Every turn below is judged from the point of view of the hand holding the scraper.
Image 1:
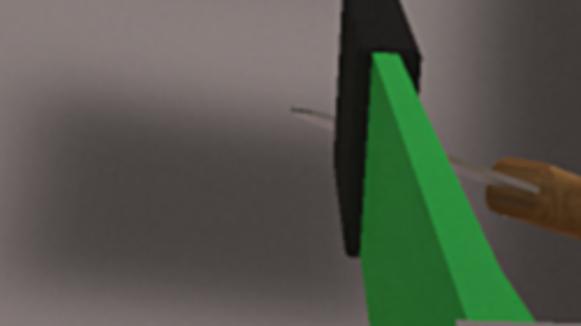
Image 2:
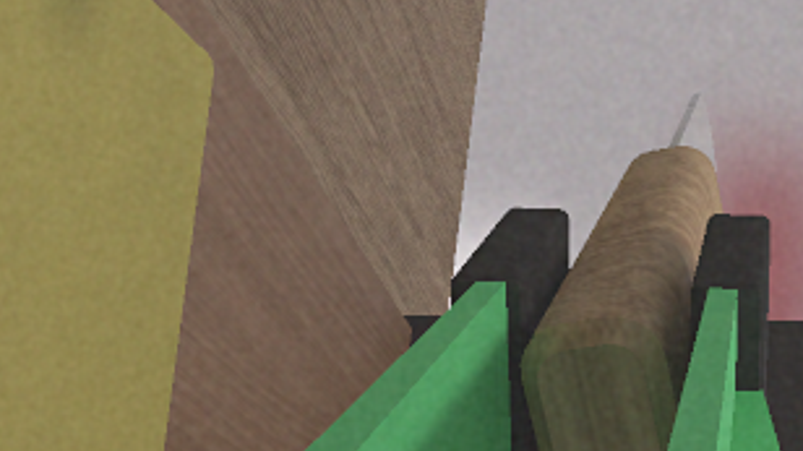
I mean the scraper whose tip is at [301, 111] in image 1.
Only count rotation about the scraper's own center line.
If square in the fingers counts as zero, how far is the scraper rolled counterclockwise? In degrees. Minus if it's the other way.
+11

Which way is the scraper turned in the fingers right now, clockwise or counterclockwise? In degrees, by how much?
11 degrees counterclockwise
